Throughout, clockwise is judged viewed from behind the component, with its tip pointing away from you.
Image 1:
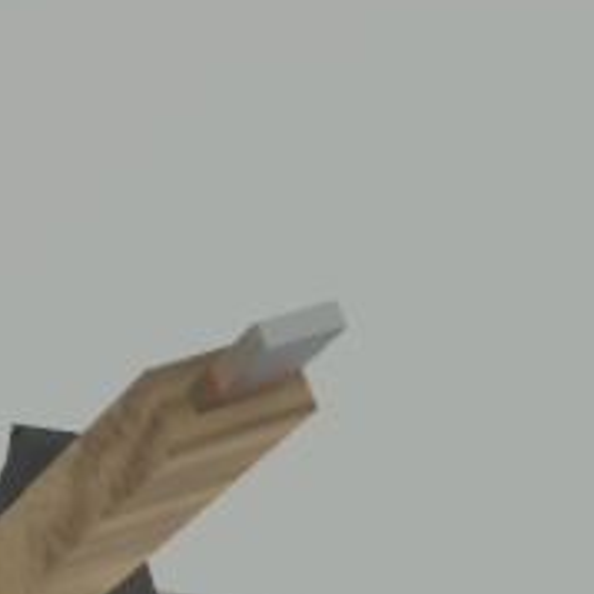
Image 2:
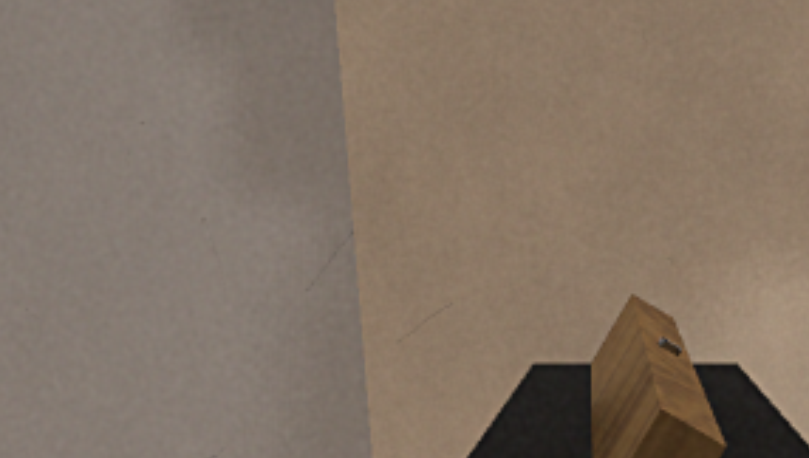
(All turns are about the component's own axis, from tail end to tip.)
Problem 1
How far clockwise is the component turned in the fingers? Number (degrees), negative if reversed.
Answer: +31
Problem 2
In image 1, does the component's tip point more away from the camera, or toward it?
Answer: Toward
